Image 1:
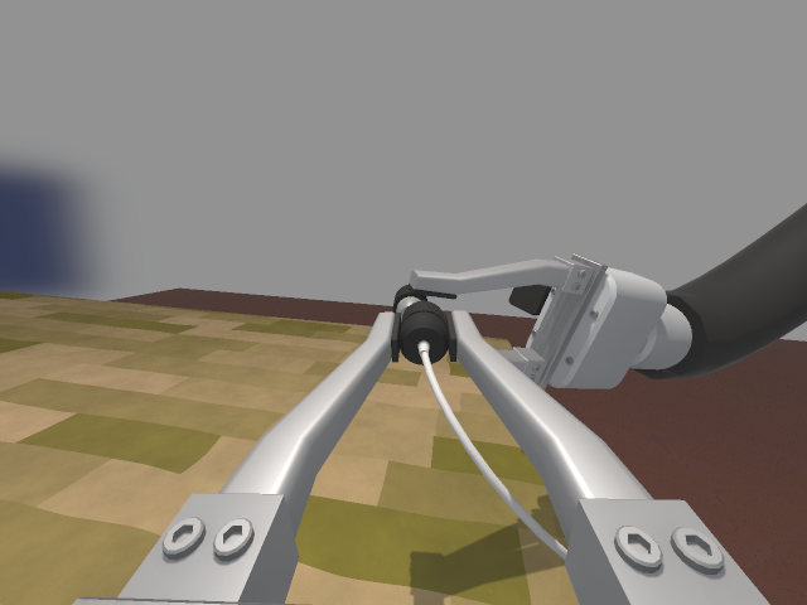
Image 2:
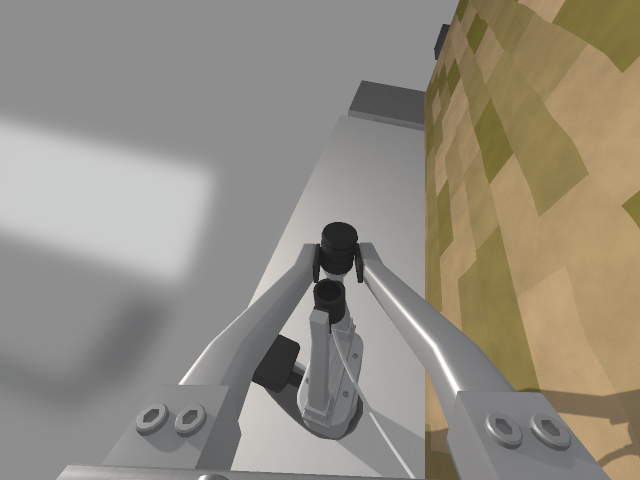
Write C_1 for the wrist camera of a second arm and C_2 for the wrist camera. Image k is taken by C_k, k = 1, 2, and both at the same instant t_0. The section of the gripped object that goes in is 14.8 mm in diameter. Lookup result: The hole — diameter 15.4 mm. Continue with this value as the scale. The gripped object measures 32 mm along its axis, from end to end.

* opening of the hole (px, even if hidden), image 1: (423, 320)
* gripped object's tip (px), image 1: (410, 316)
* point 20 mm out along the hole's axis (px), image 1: (422, 304)
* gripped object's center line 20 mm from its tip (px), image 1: (410, 305)
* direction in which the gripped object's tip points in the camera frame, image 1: [-0.02, 0.27, -0.96]
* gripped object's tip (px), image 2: (334, 273)
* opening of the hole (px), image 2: (329, 290)
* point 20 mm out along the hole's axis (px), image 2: (328, 268)
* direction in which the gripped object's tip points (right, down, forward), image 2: [-0.04, 0.74, 0.67]
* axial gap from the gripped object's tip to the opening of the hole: 10 mm
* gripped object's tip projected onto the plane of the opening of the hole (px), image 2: (335, 283)
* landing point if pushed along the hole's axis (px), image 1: (410, 324)
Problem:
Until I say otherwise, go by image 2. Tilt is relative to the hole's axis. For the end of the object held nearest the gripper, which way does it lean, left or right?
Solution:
right
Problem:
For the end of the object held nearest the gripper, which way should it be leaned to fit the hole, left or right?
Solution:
left
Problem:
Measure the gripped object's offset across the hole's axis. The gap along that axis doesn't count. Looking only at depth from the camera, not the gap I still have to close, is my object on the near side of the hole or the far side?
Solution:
It's on the far side.
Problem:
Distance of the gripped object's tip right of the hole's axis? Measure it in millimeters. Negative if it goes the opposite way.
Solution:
4
